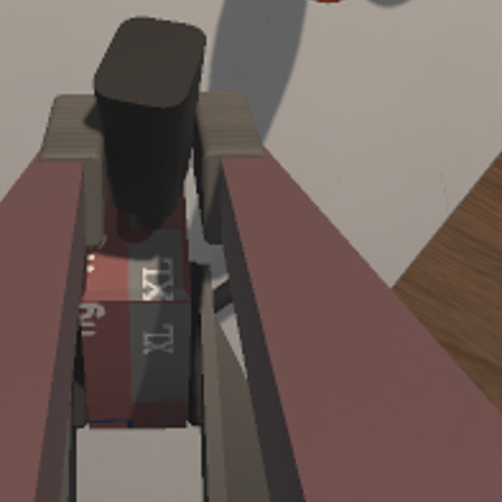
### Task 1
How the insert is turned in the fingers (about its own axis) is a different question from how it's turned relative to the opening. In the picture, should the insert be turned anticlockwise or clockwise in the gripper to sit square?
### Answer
anticlockwise

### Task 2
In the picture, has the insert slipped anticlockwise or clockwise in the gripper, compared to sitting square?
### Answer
clockwise

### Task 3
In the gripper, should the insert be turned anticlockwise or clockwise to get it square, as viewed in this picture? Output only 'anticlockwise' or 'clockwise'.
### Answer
anticlockwise

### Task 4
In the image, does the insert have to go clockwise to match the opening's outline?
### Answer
No.

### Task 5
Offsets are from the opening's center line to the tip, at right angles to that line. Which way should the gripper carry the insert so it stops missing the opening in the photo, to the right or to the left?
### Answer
It should carry it to the left.

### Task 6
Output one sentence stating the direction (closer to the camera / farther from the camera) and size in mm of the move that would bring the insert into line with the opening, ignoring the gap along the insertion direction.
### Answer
Move it 2.2 mm farther from the camera.

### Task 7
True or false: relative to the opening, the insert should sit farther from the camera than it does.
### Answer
True
